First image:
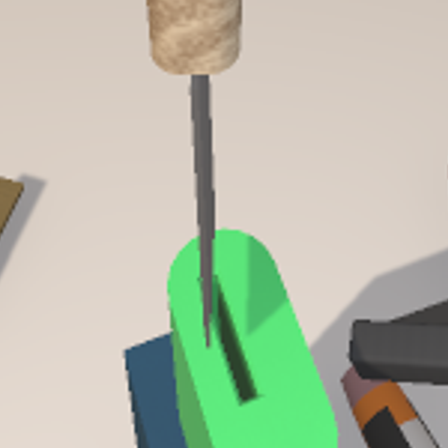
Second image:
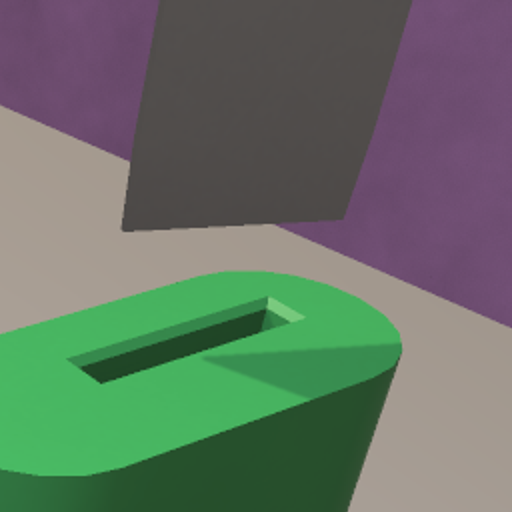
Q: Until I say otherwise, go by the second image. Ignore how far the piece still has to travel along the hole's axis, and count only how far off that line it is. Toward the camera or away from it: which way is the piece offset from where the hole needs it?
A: Away

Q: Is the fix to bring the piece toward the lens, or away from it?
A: Toward the lens, 4.3 mm.

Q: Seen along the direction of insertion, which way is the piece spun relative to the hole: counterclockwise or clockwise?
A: It's spun clockwise.

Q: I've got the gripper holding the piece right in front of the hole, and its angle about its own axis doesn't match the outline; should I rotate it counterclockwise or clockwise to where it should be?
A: Rotate it 21° counterclockwise.

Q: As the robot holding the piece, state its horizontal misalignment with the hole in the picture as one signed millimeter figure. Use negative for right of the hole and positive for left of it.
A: -1.4 mm
